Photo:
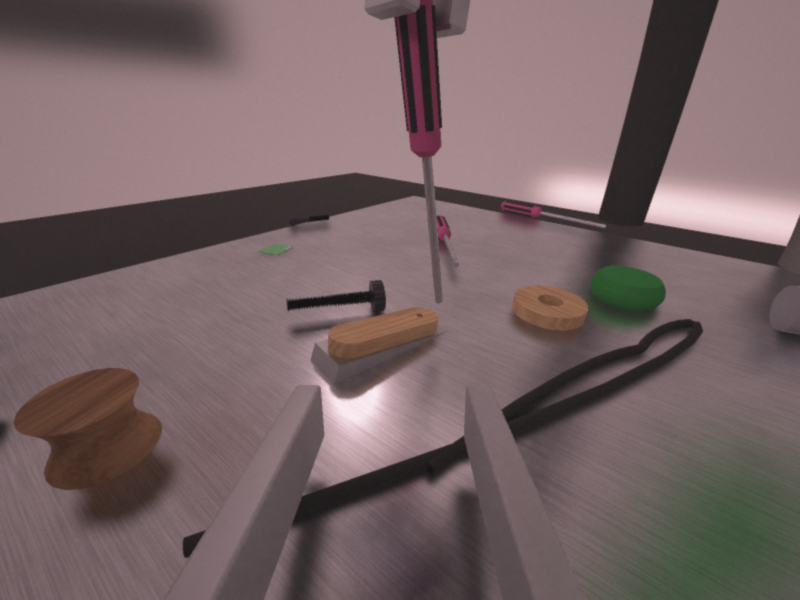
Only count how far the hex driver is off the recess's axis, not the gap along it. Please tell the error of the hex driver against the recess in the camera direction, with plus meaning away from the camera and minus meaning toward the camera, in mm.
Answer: -5.3 mm
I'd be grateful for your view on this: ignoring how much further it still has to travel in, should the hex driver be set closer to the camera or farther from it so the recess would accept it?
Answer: farther
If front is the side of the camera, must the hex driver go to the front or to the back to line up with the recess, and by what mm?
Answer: To the back, 5.3 mm.
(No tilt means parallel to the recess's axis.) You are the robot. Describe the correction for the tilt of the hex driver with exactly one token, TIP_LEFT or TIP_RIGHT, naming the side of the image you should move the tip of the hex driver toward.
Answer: TIP_LEFT
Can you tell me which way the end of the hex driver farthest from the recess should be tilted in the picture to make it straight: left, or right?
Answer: Right
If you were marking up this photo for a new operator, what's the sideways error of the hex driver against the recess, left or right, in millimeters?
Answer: Right, 8.8 mm
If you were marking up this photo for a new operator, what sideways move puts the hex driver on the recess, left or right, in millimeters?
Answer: Left, 8.8 mm
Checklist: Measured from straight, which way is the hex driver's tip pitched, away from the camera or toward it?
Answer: The tip is pitched 13° away from the camera.
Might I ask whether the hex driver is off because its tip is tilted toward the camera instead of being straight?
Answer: No
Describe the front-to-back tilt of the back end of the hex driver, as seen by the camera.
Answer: Leaning toward the camera
